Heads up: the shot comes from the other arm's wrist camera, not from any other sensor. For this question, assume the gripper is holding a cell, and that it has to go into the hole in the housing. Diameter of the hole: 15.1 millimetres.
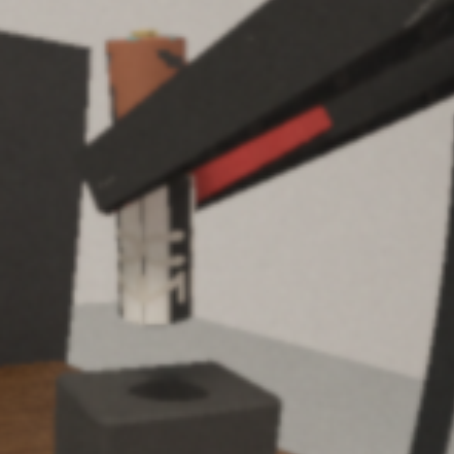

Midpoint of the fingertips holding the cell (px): [117, 195]
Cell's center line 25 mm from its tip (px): [153, 179]
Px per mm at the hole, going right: 5.4
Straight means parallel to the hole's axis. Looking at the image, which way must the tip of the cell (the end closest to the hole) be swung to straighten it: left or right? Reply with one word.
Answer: left
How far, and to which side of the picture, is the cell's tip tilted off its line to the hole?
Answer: 2° to the right
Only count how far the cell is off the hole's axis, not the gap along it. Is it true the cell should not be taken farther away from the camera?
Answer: Yes
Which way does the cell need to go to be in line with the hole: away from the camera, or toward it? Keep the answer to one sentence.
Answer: It needs to go toward the camera.
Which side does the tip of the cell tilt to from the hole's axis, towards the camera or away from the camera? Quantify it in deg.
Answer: 7° away
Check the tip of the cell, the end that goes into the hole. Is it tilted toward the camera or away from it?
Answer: Away from it
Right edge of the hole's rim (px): [208, 388]
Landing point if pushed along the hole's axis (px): [153, 379]
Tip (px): [156, 313]
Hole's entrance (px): [168, 386]
